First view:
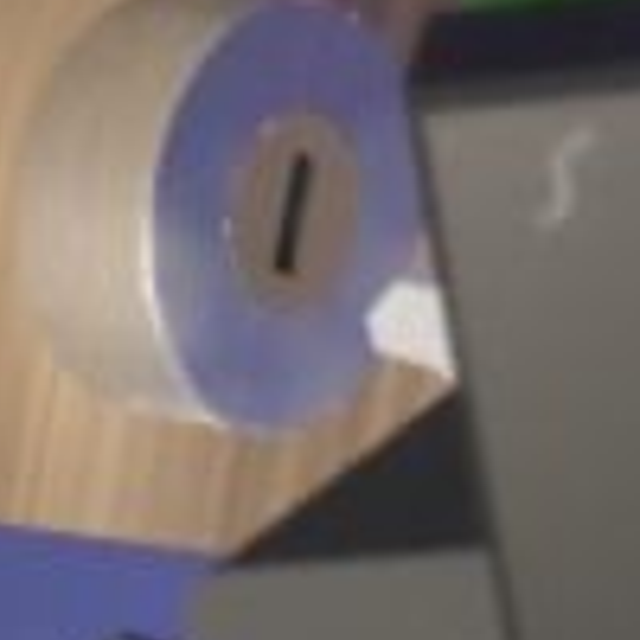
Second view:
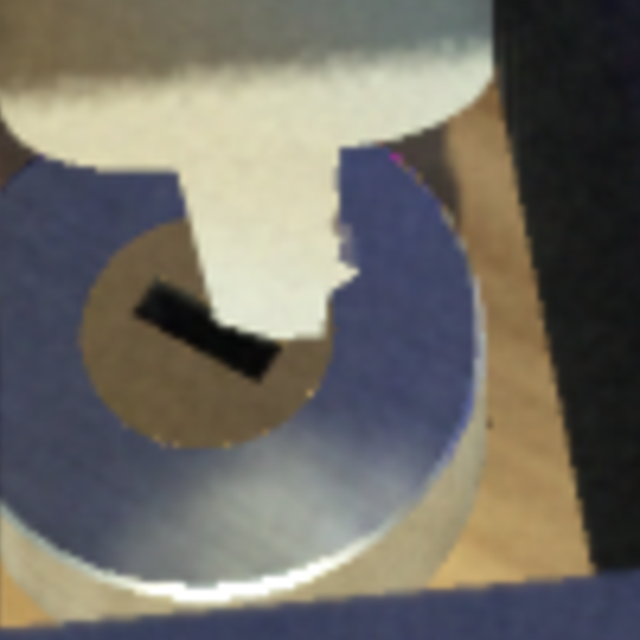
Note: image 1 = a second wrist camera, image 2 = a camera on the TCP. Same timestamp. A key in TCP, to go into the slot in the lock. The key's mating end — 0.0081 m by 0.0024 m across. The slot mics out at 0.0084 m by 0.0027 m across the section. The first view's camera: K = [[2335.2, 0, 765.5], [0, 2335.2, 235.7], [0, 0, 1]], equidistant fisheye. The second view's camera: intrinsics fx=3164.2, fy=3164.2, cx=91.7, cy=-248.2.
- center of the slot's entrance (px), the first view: (295, 214)
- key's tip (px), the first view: (382, 325)
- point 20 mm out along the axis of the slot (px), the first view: (536, 242)
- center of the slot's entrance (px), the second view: (207, 329)
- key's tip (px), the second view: (297, 315)
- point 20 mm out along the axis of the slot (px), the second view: (174, 154)
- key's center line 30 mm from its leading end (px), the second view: (241, 38)
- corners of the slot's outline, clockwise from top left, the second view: (156, 275), (284, 345), (258, 385), (130, 314)
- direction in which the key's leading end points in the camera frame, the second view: [0.14, 0.55, 0.82]
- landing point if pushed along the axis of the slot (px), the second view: (308, 392)
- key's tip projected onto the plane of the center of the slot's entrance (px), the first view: (273, 309)
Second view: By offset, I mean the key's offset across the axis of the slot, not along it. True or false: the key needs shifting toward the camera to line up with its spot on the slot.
False
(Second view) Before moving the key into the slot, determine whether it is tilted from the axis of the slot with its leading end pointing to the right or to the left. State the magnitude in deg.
right, 1.6 degrees
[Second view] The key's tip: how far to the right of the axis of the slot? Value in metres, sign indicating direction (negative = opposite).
+0.005
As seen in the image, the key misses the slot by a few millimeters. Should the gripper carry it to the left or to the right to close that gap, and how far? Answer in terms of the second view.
To the left, 5 mm
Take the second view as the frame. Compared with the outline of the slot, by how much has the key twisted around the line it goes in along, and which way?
Anticlockwise, 36.7°.
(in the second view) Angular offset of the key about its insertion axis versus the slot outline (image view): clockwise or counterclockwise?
counterclockwise
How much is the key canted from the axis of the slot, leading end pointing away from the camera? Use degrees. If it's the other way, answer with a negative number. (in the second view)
+2.0
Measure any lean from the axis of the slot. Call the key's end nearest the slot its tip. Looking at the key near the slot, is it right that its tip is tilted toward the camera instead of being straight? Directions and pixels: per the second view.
No
